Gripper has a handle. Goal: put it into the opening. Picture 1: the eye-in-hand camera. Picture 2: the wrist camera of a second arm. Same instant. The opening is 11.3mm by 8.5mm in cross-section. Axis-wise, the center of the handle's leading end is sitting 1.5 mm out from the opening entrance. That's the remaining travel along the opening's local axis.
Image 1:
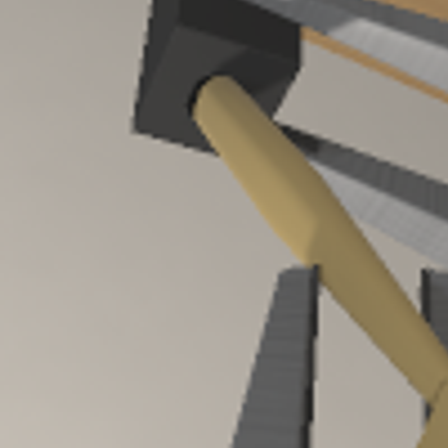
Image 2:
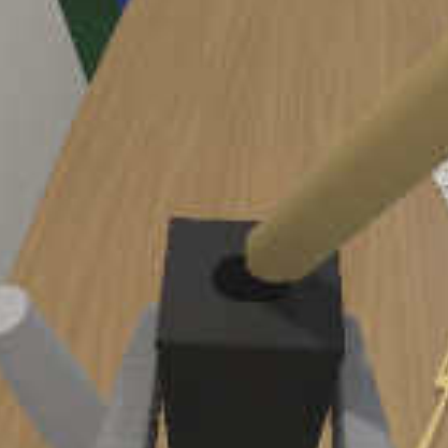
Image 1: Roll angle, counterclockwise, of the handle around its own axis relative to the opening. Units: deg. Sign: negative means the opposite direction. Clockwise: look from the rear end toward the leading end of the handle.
0
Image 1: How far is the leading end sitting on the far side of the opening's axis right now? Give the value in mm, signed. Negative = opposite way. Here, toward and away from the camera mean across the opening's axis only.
-1.8
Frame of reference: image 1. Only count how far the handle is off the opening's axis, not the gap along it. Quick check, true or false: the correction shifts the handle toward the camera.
False
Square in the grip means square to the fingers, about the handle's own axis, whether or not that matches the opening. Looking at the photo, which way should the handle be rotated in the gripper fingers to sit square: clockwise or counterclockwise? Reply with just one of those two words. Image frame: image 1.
counterclockwise
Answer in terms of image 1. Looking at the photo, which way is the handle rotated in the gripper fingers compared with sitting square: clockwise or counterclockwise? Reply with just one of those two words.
clockwise
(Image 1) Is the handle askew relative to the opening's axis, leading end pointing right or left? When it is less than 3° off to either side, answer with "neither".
Left
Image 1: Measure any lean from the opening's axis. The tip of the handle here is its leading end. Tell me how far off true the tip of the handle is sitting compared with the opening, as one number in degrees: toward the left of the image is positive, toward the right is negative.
15°
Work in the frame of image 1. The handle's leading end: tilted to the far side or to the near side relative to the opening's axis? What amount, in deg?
22° to the far side
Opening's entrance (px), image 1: (214, 99)
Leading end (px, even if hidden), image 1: (211, 97)
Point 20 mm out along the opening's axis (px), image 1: (208, 181)
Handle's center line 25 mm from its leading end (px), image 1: (253, 148)
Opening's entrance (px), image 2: (252, 277)
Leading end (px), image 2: (264, 266)
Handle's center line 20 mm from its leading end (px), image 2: (345, 193)
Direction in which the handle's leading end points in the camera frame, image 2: [-0.43, 0.37, 0.82]
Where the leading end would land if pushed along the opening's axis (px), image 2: (264, 273)
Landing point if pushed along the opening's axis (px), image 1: (212, 91)
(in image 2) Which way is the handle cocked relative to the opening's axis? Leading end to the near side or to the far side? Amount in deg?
8° to the far side
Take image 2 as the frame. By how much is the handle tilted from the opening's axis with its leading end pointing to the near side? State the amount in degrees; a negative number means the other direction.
-8
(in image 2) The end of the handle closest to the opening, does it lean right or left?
It leans left.
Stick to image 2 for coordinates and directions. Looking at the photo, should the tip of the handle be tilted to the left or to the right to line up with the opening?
To the right.
